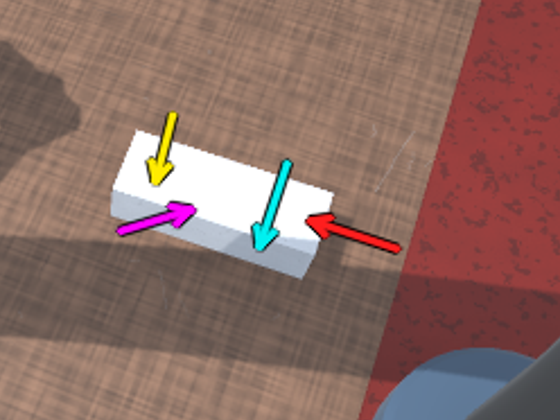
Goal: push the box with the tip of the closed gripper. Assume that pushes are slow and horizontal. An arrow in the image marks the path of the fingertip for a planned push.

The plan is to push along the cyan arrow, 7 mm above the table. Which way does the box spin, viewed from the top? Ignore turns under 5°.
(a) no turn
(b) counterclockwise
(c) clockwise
c
